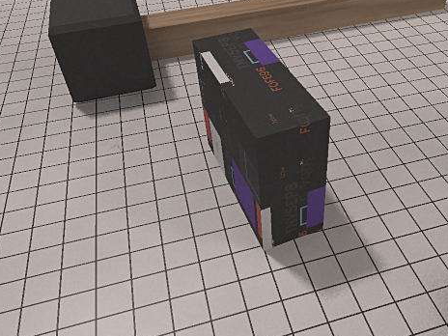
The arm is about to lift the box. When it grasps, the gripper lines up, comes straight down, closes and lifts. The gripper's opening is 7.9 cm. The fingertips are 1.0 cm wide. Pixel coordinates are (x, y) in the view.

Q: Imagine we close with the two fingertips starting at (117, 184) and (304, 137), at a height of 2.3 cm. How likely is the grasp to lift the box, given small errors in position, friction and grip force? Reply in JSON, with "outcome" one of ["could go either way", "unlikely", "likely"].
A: {"outcome": "likely"}
